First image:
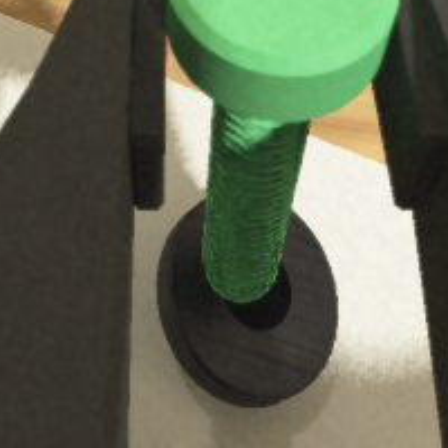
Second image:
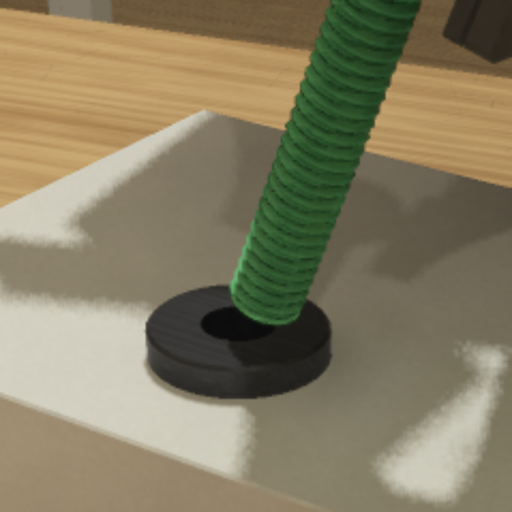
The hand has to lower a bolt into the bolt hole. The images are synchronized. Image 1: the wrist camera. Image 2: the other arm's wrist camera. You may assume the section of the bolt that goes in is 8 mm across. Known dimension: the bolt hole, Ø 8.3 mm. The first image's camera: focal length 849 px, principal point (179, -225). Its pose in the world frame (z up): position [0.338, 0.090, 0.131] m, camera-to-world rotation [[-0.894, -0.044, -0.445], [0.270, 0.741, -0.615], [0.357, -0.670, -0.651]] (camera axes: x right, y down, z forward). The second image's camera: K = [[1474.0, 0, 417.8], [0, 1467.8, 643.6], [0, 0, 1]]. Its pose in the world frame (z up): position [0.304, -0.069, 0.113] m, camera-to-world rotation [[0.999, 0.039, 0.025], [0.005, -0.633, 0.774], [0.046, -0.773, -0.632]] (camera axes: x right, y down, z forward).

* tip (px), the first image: (239, 261)
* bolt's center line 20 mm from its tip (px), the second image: (324, 141)
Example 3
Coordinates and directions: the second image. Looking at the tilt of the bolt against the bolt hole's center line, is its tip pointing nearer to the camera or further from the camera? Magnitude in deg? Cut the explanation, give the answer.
11° further
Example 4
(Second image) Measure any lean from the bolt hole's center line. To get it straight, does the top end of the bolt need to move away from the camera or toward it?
Away
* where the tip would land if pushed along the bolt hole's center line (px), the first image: (226, 272)
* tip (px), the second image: (264, 302)
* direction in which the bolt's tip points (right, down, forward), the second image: [-0.36, 0.61, 0.70]
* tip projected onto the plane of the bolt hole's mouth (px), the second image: (265, 333)
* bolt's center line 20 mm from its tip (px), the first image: (252, 175)
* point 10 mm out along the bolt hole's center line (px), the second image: (235, 236)
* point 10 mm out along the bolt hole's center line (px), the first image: (298, 257)
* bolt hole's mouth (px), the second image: (238, 323)
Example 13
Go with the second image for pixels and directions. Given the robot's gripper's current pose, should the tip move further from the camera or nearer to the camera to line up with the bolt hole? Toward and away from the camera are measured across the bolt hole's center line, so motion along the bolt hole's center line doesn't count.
further
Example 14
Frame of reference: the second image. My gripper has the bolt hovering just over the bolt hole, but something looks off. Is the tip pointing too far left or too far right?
Too far left.
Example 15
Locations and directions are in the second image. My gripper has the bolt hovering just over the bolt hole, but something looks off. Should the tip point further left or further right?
Further right.
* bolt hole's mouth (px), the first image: (256, 285)
